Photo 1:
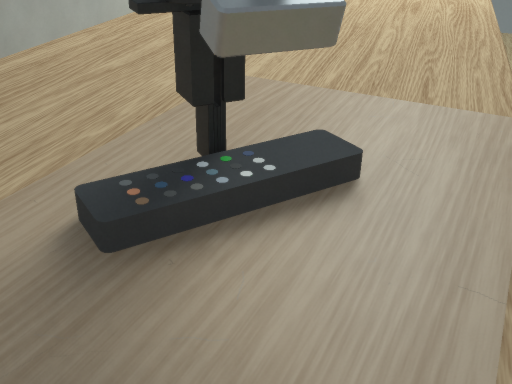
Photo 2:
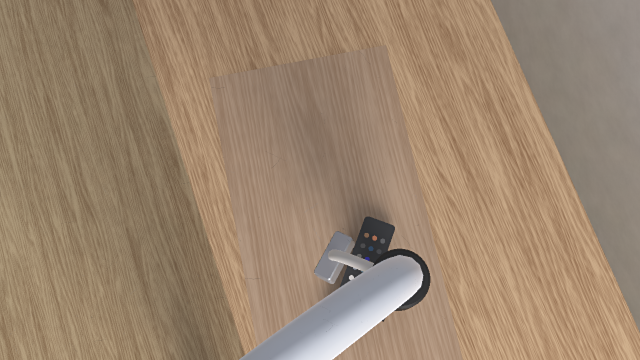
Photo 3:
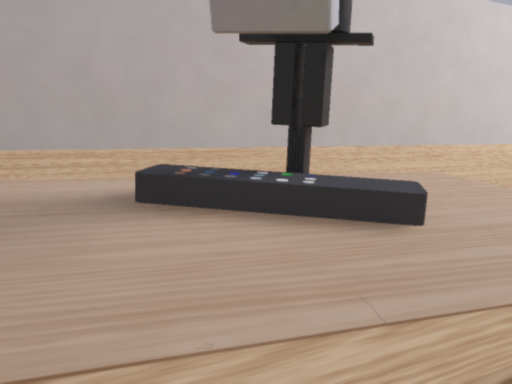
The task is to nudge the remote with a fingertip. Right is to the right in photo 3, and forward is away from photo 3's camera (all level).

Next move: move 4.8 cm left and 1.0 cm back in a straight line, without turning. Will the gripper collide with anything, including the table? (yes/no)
yes
